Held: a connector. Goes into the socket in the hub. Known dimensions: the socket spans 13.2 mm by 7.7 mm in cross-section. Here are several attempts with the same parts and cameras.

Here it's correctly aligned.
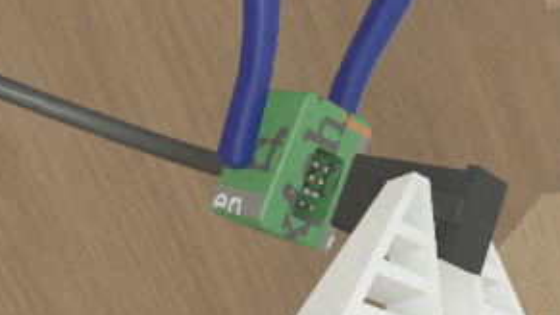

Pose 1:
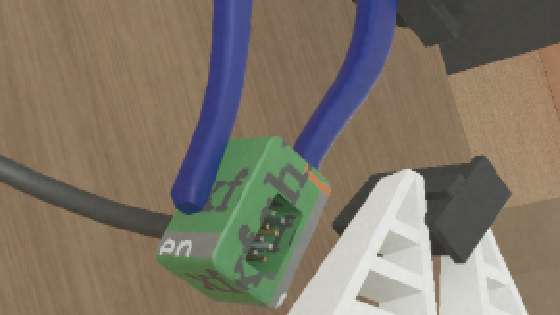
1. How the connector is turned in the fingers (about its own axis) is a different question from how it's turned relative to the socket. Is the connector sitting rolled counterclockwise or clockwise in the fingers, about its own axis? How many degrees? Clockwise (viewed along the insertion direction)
28.0° clockwise

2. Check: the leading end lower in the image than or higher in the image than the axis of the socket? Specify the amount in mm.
4.3 mm higher

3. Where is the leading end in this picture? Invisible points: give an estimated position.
(364, 213)

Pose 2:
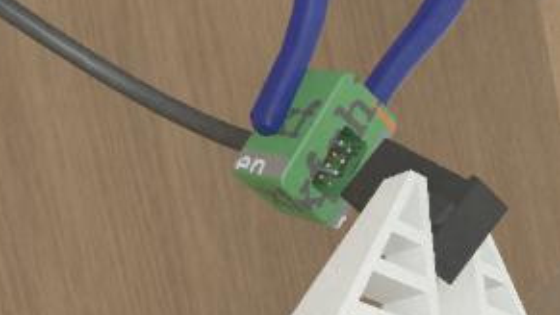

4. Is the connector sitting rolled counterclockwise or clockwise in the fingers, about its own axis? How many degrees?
11.6° clockwise

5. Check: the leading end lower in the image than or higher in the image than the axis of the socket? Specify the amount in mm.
0.9 mm lower

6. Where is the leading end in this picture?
(375, 176)

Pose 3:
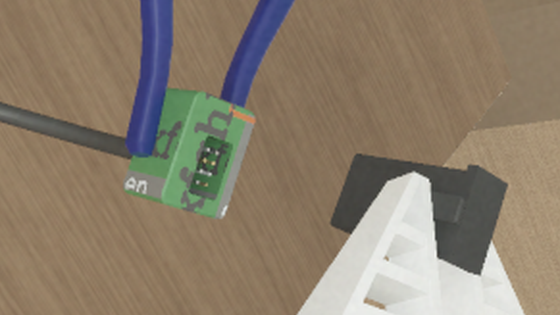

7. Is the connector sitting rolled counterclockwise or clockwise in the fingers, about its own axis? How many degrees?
0.0°

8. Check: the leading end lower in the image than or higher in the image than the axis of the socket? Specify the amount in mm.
0.8 mm higher

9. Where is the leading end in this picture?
(356, 195)

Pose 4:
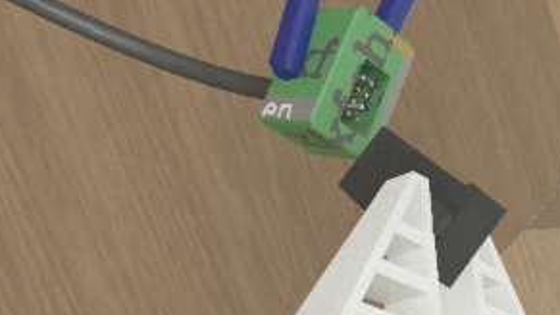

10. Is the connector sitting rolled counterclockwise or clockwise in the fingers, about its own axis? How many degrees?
5.3° clockwise

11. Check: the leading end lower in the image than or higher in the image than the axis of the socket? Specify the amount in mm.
11.7 mm lower

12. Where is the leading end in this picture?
(372, 164)

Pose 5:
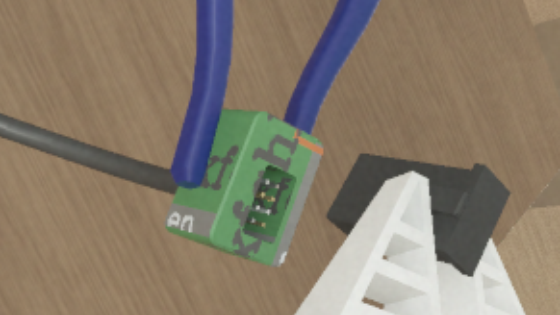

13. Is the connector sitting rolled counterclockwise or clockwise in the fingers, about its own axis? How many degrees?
11.8° clockwise

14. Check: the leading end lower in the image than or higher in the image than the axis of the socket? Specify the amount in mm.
4.3 mm higher

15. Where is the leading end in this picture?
(355, 194)

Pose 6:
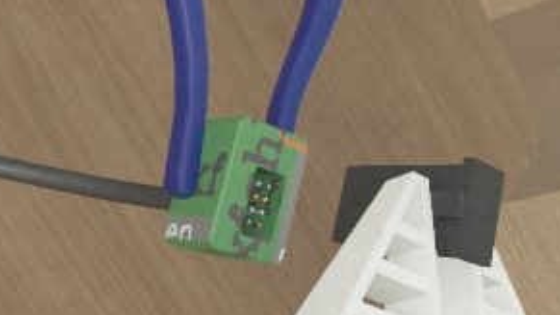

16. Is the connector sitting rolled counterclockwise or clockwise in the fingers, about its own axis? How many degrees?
4.0° counterclockwise

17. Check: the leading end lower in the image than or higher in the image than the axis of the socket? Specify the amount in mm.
0.0 mm

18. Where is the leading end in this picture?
(353, 207)

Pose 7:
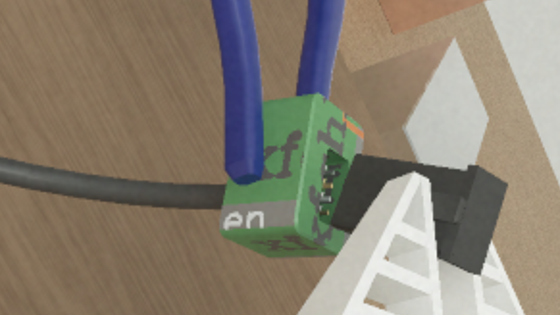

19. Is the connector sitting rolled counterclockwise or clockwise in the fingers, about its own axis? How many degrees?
0.0°

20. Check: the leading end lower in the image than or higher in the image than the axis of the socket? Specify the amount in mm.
1.3 mm lower

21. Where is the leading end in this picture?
(356, 195)
